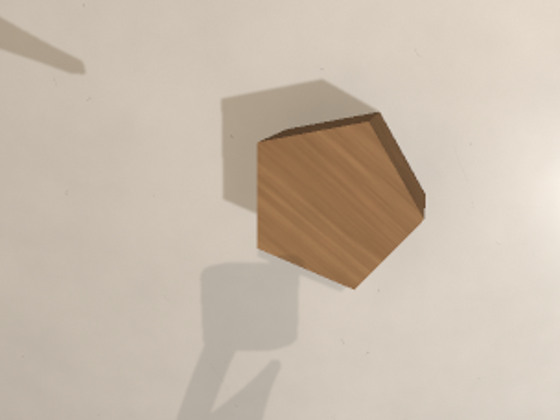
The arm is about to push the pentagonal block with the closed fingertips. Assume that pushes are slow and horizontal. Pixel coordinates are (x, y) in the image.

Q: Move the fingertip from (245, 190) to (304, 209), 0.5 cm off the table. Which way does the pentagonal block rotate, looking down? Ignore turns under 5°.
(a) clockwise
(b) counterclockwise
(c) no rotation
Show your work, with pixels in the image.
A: In the image, it goes mostly right.
The center of mass is at (341, 194). Projected to the push's height, it's at (347, 186).
The push's line passes below the center of mass.
Pushing right, below the center of mass, turns it counterclockwise.
Answer: b
